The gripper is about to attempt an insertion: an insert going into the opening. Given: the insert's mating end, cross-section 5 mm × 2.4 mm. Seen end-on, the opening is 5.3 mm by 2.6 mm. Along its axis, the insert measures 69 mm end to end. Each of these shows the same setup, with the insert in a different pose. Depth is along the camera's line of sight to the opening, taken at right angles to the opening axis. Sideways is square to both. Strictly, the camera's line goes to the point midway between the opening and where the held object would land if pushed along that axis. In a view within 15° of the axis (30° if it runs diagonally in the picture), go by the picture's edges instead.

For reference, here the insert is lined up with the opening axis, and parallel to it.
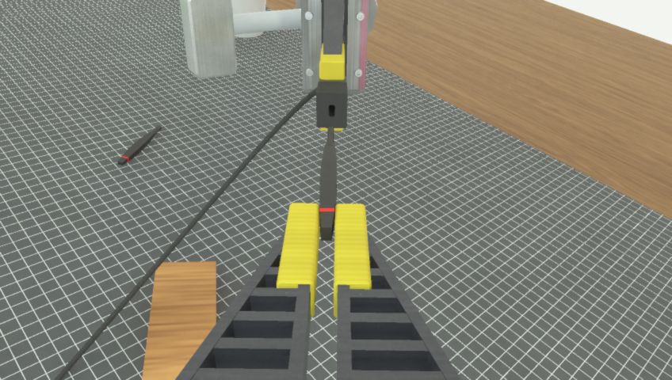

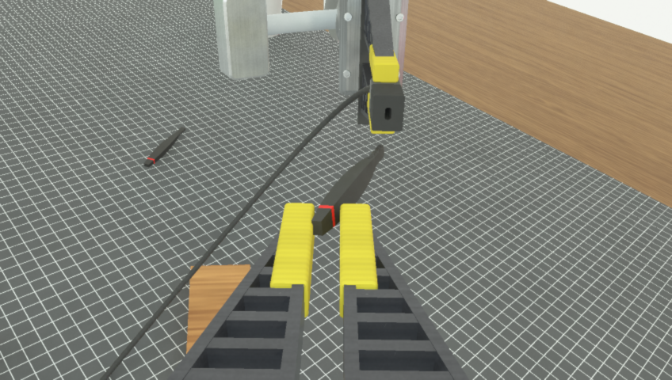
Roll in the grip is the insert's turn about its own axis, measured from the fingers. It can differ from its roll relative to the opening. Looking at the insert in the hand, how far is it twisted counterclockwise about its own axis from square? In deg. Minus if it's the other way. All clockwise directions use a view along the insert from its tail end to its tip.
+6
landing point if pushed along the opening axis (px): (377, 127)

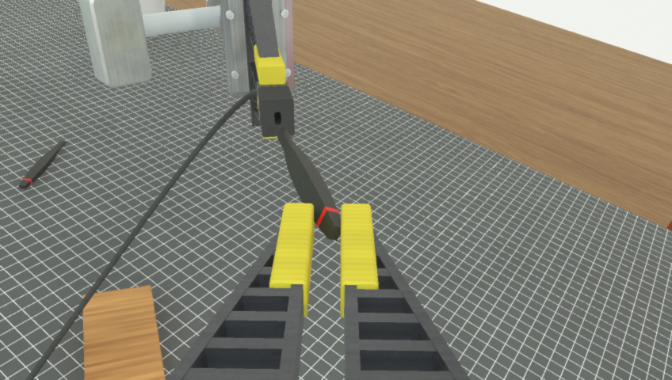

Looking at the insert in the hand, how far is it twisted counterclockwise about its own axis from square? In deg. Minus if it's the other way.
-25
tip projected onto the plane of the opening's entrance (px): (278, 121)

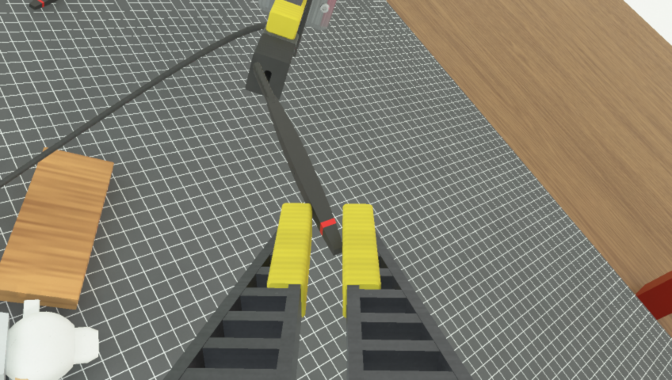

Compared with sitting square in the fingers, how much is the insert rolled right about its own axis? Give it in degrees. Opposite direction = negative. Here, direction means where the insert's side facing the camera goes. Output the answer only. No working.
+3
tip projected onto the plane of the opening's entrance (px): (261, 54)

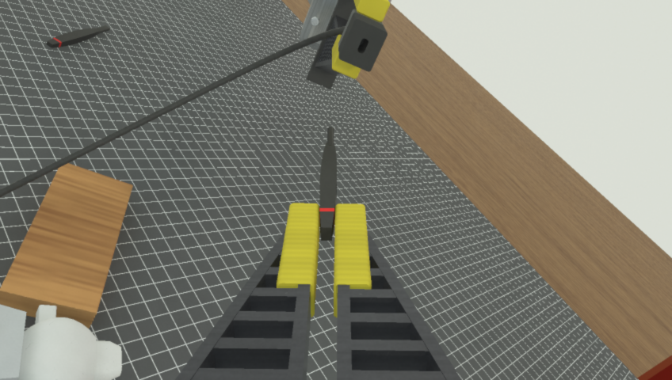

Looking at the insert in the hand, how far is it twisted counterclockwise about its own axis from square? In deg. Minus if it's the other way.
0
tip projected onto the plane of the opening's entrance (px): (330, 127)

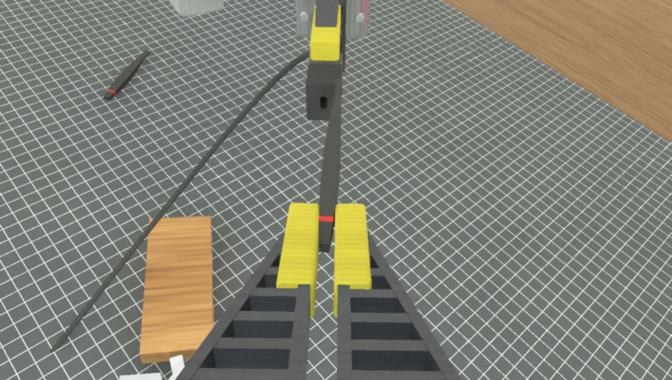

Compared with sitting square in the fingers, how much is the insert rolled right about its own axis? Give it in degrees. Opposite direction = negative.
0
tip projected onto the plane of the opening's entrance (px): (339, 79)

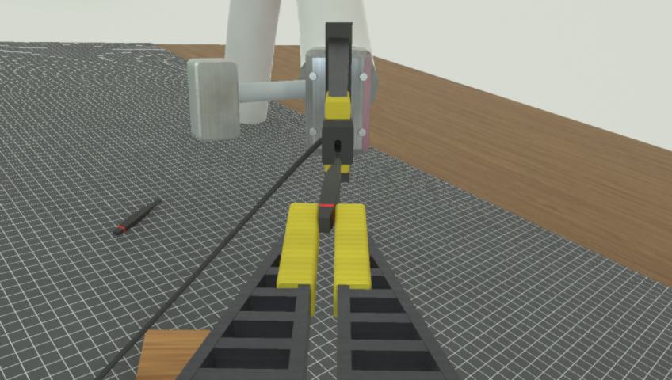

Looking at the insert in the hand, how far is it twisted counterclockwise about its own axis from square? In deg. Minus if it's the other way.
0
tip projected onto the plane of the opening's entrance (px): (338, 153)

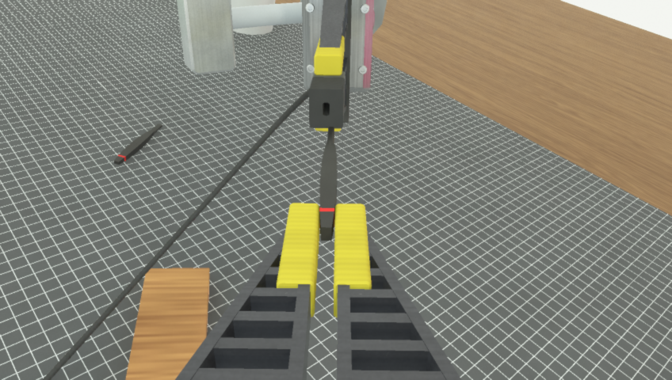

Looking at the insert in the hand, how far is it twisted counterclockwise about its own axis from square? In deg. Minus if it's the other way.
0
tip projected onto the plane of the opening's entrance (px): (331, 129)
